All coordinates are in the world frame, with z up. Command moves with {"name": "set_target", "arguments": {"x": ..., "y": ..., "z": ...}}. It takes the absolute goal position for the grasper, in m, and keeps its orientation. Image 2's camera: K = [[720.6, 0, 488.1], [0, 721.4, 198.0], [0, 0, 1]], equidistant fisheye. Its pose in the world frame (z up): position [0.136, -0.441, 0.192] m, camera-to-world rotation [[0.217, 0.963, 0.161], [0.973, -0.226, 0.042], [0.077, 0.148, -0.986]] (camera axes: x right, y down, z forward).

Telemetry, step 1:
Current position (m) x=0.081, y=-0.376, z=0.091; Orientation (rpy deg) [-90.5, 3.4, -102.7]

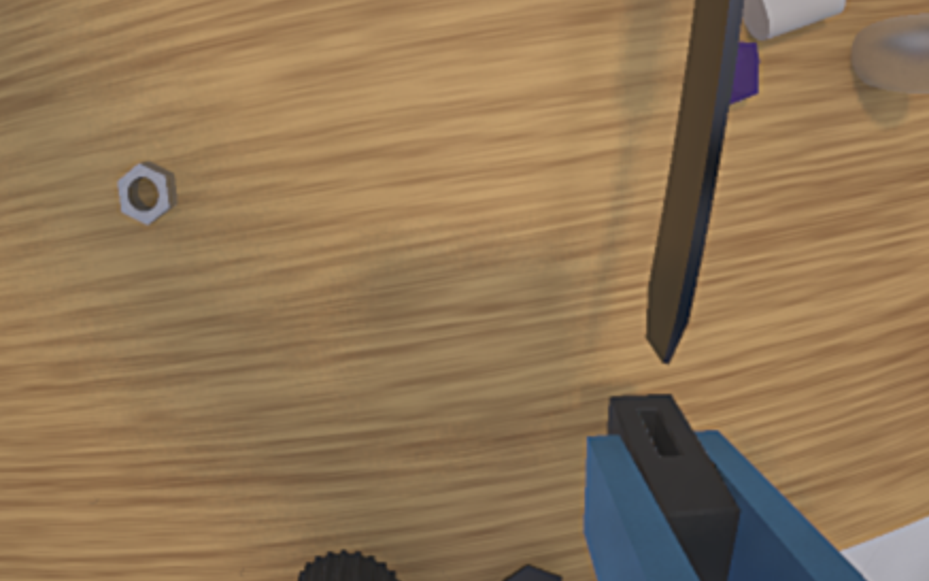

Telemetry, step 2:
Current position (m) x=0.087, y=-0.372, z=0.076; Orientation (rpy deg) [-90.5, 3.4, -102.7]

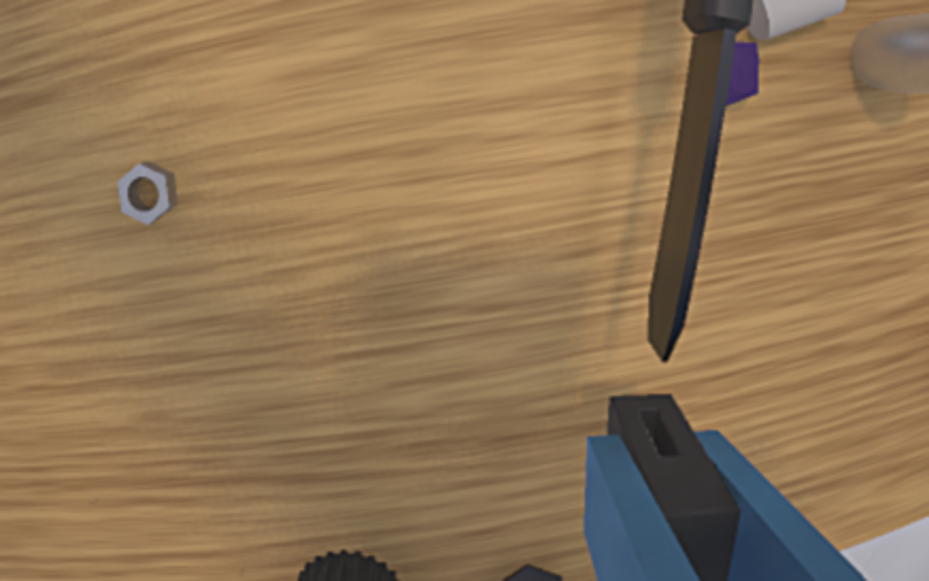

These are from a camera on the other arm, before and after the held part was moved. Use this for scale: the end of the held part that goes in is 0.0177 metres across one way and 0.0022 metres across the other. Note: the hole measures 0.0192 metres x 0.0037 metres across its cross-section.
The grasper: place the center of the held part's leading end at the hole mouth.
{"name": "set_target", "arguments": {"x": 0.102, "y": -0.374, "z": 0.078}}

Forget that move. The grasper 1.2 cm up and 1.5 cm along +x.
{"name": "set_target", "arguments": {"x": 0.102, "y": -0.372, "z": 0.088}}
